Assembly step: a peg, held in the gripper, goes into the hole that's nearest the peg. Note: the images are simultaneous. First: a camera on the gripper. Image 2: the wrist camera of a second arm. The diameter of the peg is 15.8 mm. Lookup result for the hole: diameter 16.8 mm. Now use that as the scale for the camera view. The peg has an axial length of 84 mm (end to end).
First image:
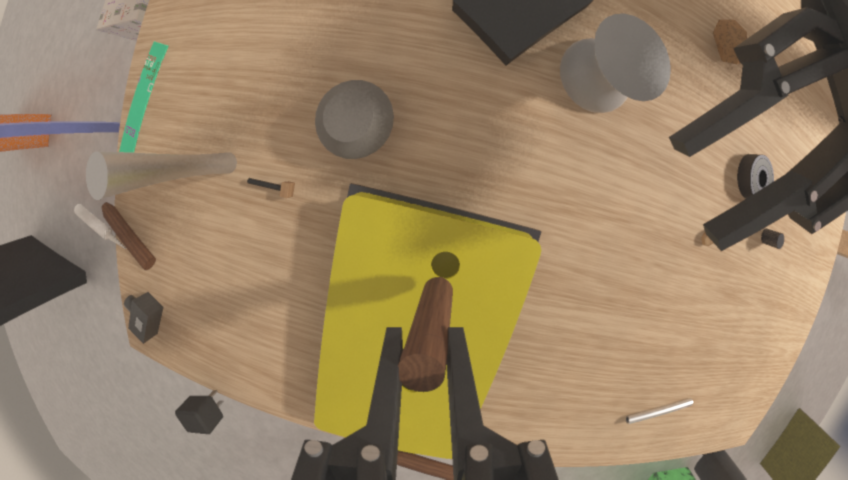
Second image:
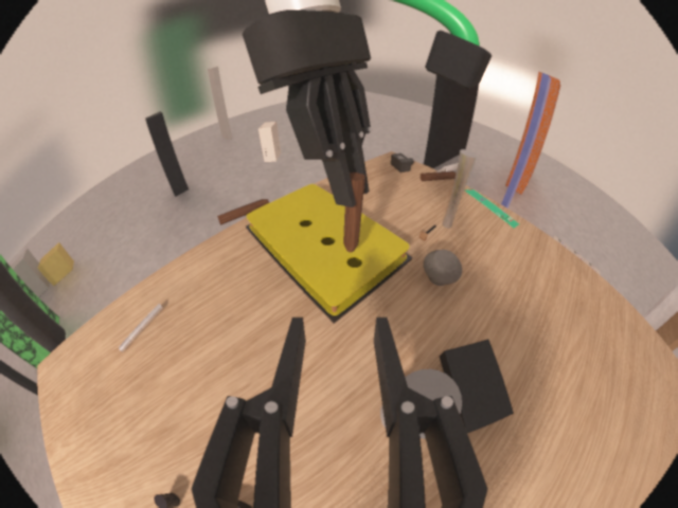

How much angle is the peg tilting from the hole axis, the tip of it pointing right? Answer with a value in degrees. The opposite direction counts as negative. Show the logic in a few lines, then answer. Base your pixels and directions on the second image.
Tip at [350, 249]
50 mm back along its center line: [353, 209]
If it were straight, that would be at [351, 211]
The difference has a component of 2.2 px right
At about 1.11 px/mm, that's 2.2 / 1.11 = 2.0 mm
Its tail end leans asin(2.0 / 50) = 2° that way, so its tip points left
Answer: -2

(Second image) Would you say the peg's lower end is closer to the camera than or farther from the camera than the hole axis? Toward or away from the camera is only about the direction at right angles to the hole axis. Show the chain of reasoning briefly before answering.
The second image: tip at [350, 249], hole at [354, 261]
The first image: tip at [439, 284], hole at [445, 265]
Let g be the gap along the axis, d the offset away from the second image's camera, and s the offset to the right in the second image
s ≈ -4.7 mm
In the second image it looks 12.6 mm out along the axis: 0.66 g + 0.75 d + 0.01 s = 12.6
In the first image it looks -3.8 mm across the axis (right is positive): -0.88 d - 0.47 s = -3.8
Solving: g = 11.4 mm, d = 6.8 mm
Answer: farther

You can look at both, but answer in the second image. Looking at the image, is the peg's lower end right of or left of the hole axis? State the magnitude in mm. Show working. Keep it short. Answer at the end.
Tip at [350, 249], hole at [354, 261]
Gap along the axis ≈ 11.4 mm
Pushed straight in, it lands at [350, 256]
Its miss has a component of 4.4 px left
Scale that way ≈ 0.94 px/mm
Offset = 4.4 / 0.94 = 4.7 mm
Answer: left, 4.7 mm

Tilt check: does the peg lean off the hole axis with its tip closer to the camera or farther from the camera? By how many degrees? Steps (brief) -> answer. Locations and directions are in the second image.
Tip at [350, 249]
50 mm back along its center line: [353, 209]
If it were straight, that would be at [351, 211]
The difference has a component of 1.7 px farther from the camera
At about 0.66 px/mm, that's 1.7 / 0.66 = 2.6 mm
Its tail end leans asin(2.6 / 50) = 3° that way, so its tip points closer to the camera
Answer: closer, 3 deg

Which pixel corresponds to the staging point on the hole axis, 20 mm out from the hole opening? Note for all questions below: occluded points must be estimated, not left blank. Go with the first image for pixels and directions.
[445, 277]

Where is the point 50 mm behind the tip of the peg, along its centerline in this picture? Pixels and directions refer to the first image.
[430, 326]

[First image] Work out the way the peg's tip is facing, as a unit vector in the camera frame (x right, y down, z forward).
[0.11, -0.22, 0.97]

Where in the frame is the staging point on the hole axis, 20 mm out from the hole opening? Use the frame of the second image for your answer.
[355, 248]

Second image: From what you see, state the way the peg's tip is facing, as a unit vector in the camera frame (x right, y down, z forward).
[-0.02, 0.72, 0.70]

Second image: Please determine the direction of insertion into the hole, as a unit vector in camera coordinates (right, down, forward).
[0.02, 0.68, 0.73]

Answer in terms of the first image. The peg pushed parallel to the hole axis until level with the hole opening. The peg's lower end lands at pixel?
[439, 277]
